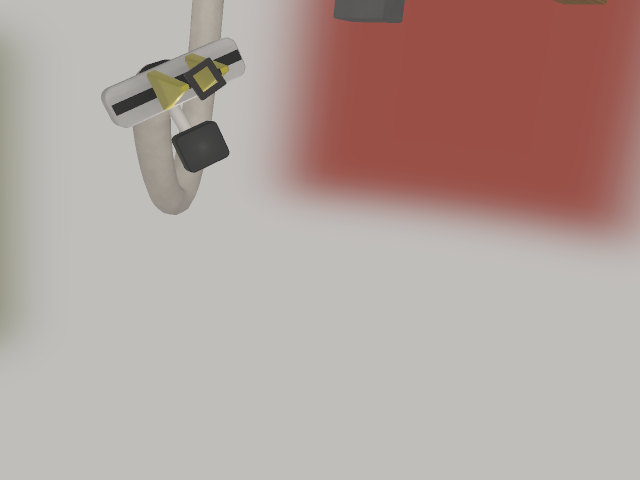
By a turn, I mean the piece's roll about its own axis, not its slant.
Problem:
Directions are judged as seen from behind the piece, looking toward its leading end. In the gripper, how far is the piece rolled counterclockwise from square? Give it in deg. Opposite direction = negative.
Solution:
-10
